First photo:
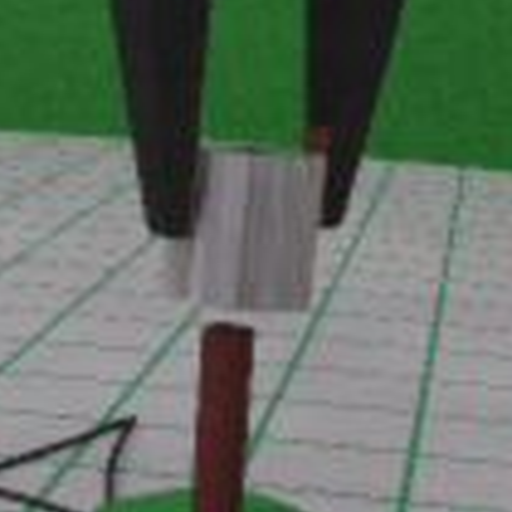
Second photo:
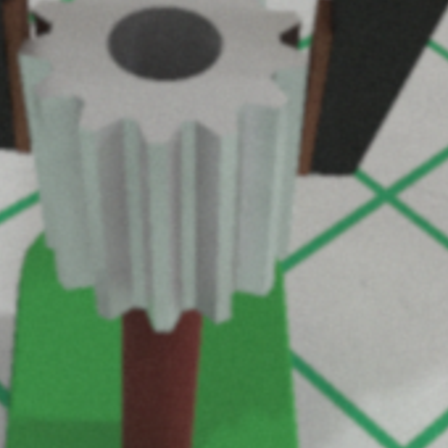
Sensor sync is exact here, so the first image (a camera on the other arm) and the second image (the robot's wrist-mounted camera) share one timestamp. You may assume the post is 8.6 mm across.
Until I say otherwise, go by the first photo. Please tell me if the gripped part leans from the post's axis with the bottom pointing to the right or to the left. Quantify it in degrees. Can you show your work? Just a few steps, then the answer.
Bottom at x=235, y=298
20 mm back along its center line: x=247, y=173
If it were straight, that would be at x=243, y=173
The difference has a component of 4.6 px to the right
At about 6.41 px/mm, that's 4.6 / 6.41 = 0.7 mm
Its top leans asin(0.7 / 20) = 2° that way, so its bottom points to the left
Answer: 2° left

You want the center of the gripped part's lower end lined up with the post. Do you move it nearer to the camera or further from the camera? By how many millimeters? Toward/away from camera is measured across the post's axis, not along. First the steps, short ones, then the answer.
The first photo: bottom at x=235, y=298, post at x=228, y=328
The second photo: bottom at x=169, y=234, post at x=163, y=281
Let g be the gap along the axis, d the offset away from the first photo's camera, and s the offset to the right in the first photo
s ≈ 0.8 mm
In the first photo it looks 4.8 mm out along the axis: 0.98 g + 0.22 d = 4.8
In the second photo it looks 4.6 mm out along the axis: 0.64 g - 0.6 d + 0.48 s = 4.6
Solving: g = 5.2 mm, d = -1.5 mm
Answer: 1.5 mm further
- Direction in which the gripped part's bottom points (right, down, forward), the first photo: [-0.08, 0.96, 0.26]
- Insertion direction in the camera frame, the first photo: [-0.04, 0.96, 0.29]
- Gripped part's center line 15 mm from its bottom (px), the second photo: x=166, y=121
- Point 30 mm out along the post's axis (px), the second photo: x=173, y=47
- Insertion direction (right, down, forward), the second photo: [-0.10, 0.60, 0.80]
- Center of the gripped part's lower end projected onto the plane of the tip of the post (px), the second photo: x=167, y=269
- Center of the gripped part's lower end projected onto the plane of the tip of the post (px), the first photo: x=233, y=331
